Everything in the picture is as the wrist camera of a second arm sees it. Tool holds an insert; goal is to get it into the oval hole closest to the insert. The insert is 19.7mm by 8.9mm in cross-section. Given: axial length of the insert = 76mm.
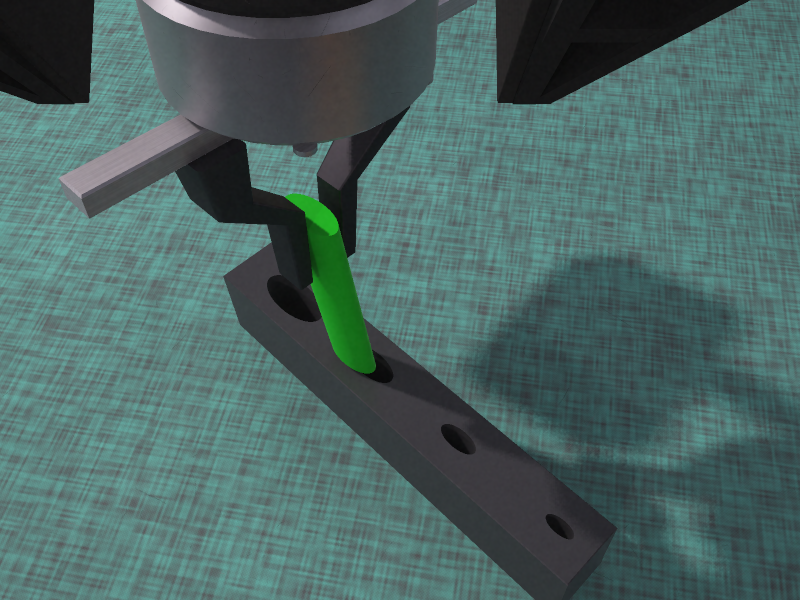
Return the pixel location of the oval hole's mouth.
[370, 363]

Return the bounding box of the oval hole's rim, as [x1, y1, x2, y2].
[348, 344, 393, 382]

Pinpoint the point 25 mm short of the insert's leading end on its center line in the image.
[341, 316]

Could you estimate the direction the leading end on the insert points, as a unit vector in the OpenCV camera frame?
[0.10, 0.54, 0.83]

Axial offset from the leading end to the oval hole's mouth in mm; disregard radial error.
3.1 mm

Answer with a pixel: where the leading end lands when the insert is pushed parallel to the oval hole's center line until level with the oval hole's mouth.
[354, 359]

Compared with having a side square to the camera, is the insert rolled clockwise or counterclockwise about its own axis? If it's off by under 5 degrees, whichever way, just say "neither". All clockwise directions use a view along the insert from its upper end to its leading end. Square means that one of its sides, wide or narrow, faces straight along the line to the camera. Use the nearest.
Counterclockwise

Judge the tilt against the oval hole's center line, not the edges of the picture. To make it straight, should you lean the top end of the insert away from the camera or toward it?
away

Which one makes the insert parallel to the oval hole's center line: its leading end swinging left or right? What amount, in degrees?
4.2 degrees left

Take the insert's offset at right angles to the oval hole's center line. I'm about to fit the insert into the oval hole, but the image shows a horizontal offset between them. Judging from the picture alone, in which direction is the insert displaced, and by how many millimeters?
Left, 5.4 mm.

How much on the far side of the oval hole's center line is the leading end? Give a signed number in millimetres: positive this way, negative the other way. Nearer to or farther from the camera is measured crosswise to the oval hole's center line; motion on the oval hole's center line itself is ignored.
+2.6

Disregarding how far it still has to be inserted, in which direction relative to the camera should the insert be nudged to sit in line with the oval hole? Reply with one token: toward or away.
toward
